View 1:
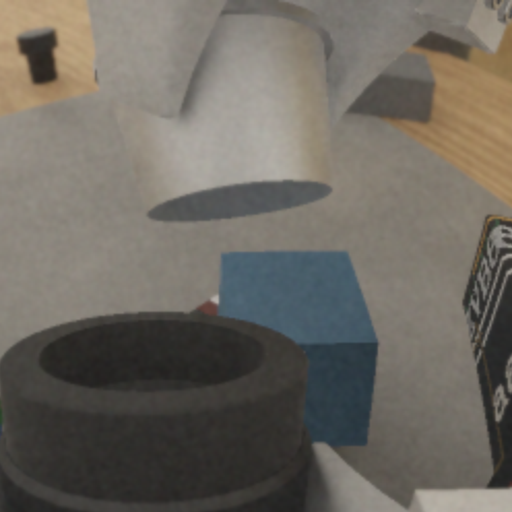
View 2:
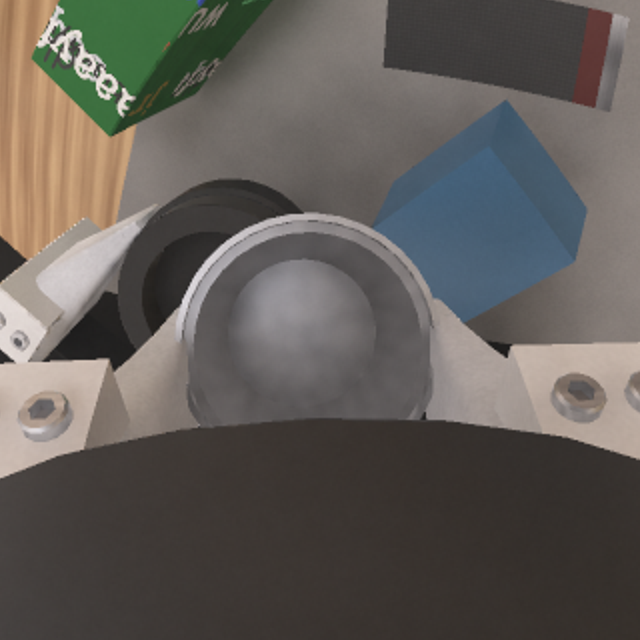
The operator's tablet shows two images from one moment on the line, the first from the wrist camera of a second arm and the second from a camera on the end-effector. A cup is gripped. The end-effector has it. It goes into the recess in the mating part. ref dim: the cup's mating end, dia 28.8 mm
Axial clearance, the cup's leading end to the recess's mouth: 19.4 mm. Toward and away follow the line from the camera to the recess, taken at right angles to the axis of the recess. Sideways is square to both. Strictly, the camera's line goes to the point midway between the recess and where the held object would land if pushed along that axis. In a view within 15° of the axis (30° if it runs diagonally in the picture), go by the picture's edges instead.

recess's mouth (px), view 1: [152, 349]
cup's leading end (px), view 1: [239, 202]
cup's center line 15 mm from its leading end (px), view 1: [224, 114]
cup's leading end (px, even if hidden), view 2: [301, 333]
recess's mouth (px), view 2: [212, 304]
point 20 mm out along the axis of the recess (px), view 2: [192, 340]
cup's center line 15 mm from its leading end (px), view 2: [305, 341]
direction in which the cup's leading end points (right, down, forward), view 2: [-0.09, -0.15, 0.99]
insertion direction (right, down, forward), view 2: [0.01, -0.44, 0.90]
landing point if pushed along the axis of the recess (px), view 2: [306, 298]
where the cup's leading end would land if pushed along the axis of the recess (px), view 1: [237, 320]
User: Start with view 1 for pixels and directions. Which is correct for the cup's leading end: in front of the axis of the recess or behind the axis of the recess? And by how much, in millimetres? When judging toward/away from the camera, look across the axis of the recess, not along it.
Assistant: 16 mm behind
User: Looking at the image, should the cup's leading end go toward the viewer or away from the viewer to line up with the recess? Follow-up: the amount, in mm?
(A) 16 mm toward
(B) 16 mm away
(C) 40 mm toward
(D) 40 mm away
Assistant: A
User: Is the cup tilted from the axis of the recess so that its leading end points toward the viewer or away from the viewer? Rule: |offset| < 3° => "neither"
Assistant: toward
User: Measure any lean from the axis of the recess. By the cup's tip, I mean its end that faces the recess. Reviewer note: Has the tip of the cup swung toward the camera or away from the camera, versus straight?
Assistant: The tip has swung 15.7° toward the camera.
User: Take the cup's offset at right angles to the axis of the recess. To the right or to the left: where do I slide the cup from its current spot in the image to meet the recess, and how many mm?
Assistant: To the left, 13 mm
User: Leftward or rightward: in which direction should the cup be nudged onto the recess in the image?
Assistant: Leftward
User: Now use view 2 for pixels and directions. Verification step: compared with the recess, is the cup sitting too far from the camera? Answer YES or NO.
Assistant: NO
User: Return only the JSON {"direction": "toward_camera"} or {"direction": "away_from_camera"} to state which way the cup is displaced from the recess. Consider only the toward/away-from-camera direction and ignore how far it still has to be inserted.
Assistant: {"direction": "toward_camera"}
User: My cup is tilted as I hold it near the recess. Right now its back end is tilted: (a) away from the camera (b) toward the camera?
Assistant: b
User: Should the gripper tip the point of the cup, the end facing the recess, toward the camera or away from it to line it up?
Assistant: Toward the camera
